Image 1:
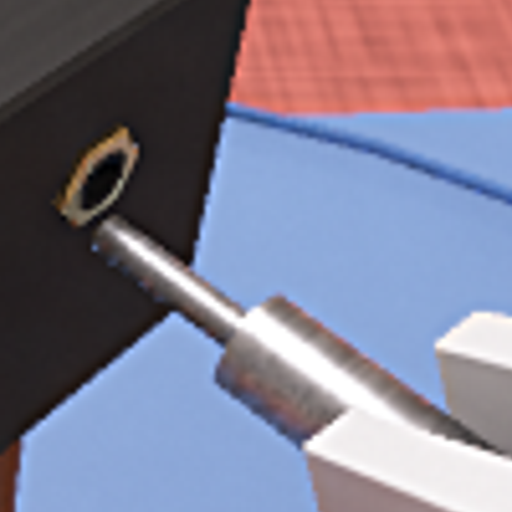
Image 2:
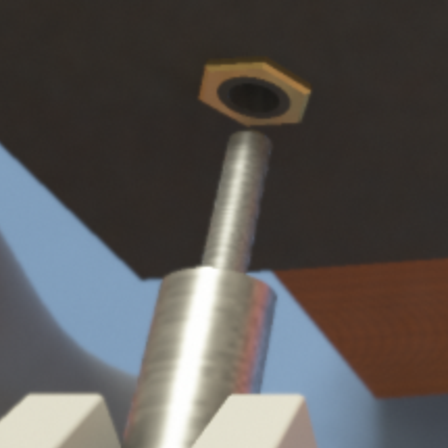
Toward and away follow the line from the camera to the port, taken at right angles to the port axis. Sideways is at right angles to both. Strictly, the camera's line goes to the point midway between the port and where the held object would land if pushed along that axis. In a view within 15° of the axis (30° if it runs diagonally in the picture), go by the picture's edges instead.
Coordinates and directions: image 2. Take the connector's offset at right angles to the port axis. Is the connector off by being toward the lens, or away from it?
Away from the lens, 4 mm.
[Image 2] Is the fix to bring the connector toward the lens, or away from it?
Toward the lens, 4 mm.
